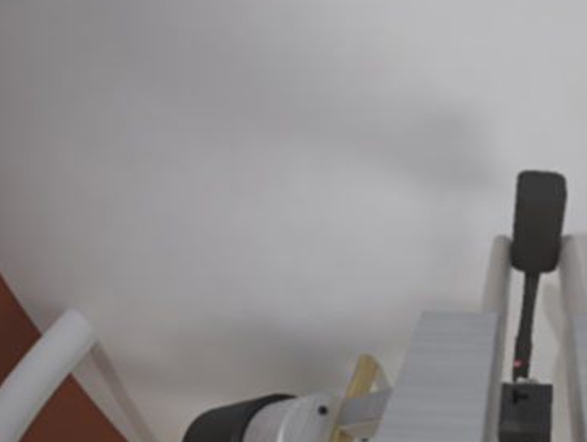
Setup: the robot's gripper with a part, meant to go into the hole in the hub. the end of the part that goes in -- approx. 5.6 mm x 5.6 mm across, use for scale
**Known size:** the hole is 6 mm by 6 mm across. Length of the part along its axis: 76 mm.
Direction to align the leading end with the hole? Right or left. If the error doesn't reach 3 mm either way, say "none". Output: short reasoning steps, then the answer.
Leading end at (520, 376), hole at (519, 396)
Gap along the axis ≈ 8.0 mm
Pushed straight in, it lands at (520, 389)
Its miss has a component of 0.9 px right
Scale that way ≈ 2.9 px/mm
Offset = 0.9 / 2.9 = 0.3 mm
Final answer: none

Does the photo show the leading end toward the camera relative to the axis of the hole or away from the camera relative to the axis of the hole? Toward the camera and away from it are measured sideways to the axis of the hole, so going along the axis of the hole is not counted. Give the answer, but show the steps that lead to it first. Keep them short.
Leading end at (520, 376), hole at (519, 396)
Gap along the axis ≈ 8.0 mm
Pushed straight in, it lands at (520, 389)
Its miss has a component of 6.8 px away from the camera
Scale that way ≈ 2.38 px/mm
Offset = 6.8 / 2.38 = 2.9 mm
Final answer: away

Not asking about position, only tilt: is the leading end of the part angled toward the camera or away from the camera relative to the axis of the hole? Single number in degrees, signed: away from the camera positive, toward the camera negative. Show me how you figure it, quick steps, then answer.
Leading end at (520, 376)
50 mm back along its center line: (533, 263)
If it were straight, that would be at (517, 271)
The difference has a component of 8.6 px away from the camera
At about 2.52 px/mm, that's 8.6 / 2.52 = 3.4 mm
Its rear end leans asin(3.4 / 50) = 4° that way, so its leading end points toward the camera
Final answer: -4

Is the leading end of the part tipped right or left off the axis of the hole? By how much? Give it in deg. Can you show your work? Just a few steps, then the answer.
Leading end at (520, 376)
50 mm back along its center line: (533, 263)
If it were straight, that would be at (517, 271)
The difference has a component of 16.1 px right
At about 3.61 px/mm, that's 16.1 / 3.61 = 4.5 mm
Its rear end leans asin(4.5 / 50) = 5° that way, so its leading end points left
Final answer: left, 5 deg
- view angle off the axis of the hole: 33 deg
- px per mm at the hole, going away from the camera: 2.4
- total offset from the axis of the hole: 2.9 mm
